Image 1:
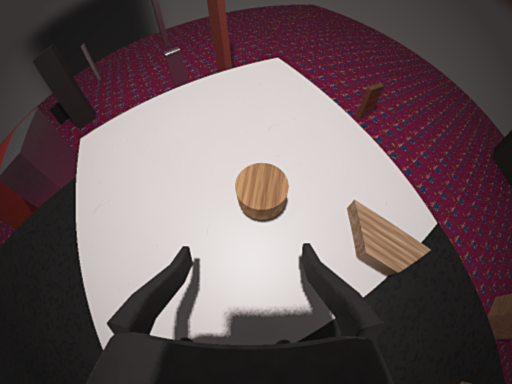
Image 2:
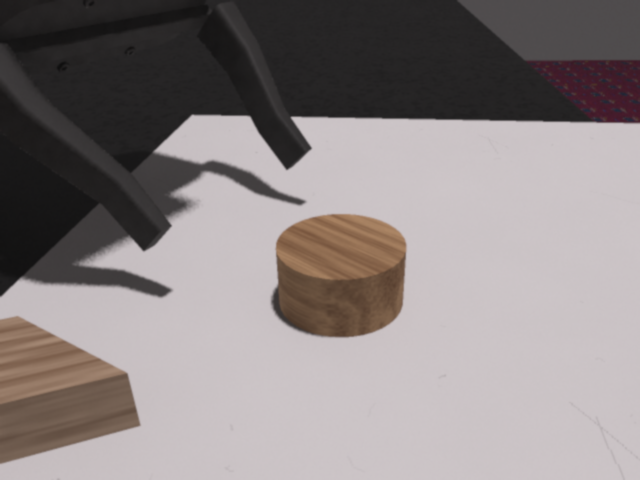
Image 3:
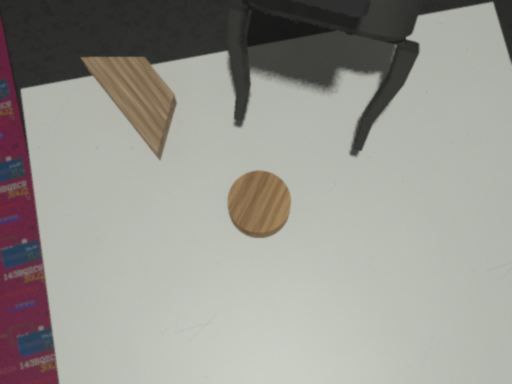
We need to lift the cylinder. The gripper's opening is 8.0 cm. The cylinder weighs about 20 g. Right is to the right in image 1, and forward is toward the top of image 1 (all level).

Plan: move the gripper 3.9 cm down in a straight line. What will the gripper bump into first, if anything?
The table
